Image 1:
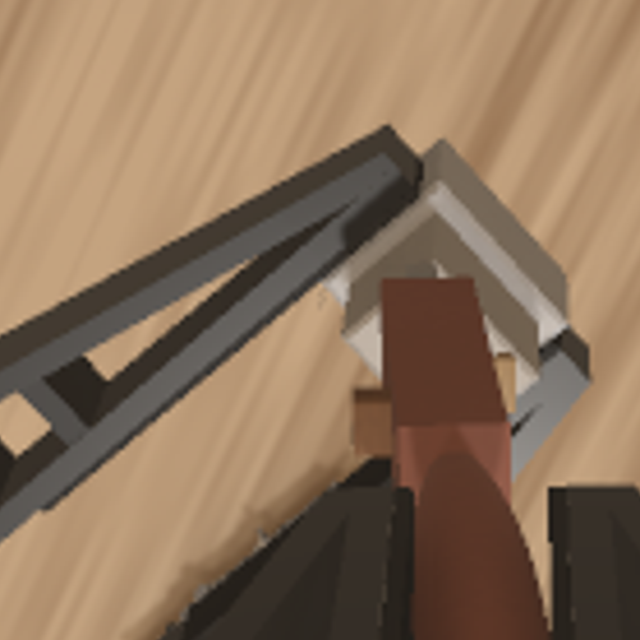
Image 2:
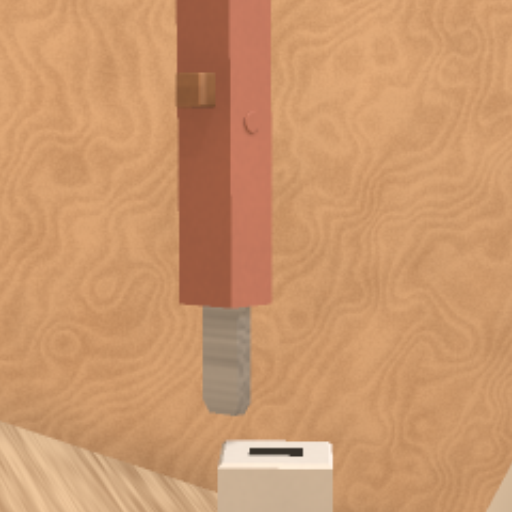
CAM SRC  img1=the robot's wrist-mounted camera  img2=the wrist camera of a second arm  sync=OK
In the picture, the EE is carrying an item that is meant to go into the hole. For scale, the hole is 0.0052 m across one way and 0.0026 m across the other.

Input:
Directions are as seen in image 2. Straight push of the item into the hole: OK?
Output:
No. Swing the item's tail end 6° to the near side, pivoting on its tip. Turn it 40° counterclockwise, as seen from its tail end. Shift the item 4.8 mm right and 2.8 mm to the near side. Then guide it straight in.
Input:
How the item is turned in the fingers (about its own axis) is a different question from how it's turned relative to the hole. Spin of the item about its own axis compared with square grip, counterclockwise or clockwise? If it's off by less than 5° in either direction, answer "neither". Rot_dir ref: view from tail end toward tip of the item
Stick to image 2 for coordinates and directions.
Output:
neither
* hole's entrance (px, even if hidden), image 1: (440, 358)
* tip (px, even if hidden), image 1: (420, 293)
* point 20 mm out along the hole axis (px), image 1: (432, 466)
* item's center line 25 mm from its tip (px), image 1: (438, 392)
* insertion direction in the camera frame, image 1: [0.02, -0.21, 0.98]
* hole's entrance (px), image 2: (276, 451)
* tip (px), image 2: (226, 413)
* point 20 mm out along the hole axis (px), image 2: (278, 245)
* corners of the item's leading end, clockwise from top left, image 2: (209, 412), (219, 410), (244, 414), (234, 416)
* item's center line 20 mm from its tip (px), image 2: (225, 207)
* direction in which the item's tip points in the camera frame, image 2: [0.00, 0.99, 0.11]
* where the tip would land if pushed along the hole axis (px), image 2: (226, 443)
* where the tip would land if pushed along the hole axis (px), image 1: (421, 279)
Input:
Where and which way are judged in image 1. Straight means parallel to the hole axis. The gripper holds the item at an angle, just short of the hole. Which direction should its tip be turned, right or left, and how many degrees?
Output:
Right, 4 degrees
